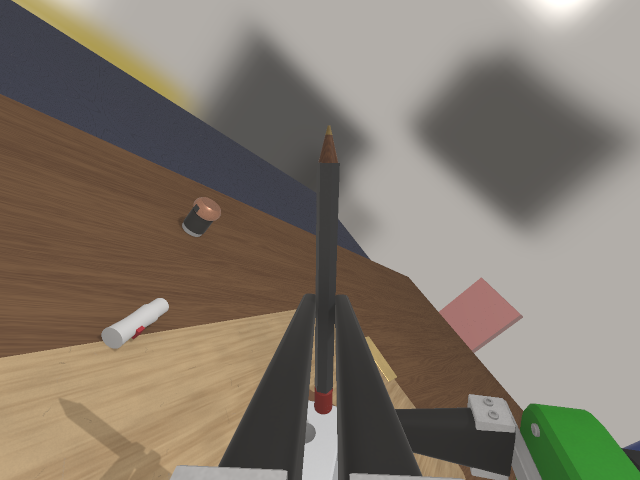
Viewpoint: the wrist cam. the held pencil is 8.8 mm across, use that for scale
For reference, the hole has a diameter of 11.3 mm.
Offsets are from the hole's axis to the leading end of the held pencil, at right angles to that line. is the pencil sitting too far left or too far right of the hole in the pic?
too far right

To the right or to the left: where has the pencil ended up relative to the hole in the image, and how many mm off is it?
To the right, 9 mm

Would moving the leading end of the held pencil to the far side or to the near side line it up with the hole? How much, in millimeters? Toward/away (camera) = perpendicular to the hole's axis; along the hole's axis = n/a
3 mm to the near side

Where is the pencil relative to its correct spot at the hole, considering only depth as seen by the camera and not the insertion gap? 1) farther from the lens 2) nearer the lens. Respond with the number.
1
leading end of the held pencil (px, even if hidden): (323, 408)
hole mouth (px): (304, 432)
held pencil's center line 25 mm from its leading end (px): (324, 365)
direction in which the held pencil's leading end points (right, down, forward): [-0.01, 0.96, 0.28]
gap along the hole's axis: 12 mm
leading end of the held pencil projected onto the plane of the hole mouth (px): (322, 426)
